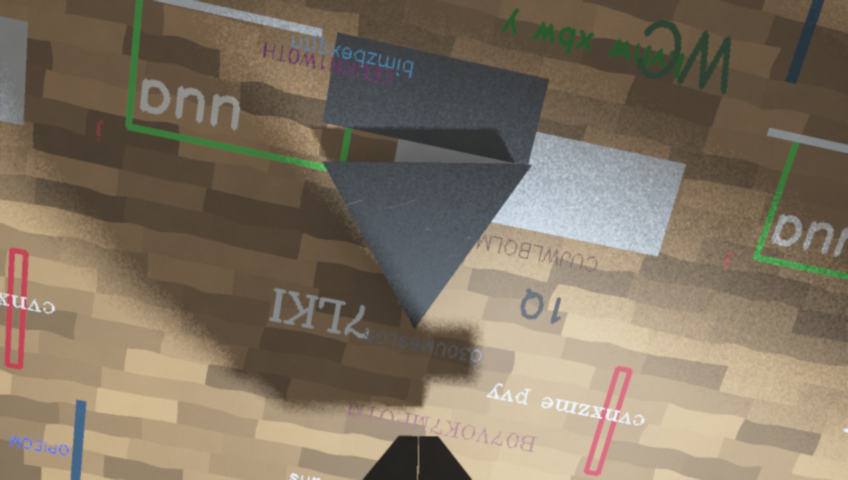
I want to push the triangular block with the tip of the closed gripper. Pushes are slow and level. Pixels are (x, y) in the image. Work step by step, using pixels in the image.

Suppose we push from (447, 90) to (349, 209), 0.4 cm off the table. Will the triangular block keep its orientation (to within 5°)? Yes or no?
Center of mass: (422, 216)
Looking along the push, its line passes 2.0 cm right of the center of mass.
Pushing on the right turns it counterclockwise.
Answer: No
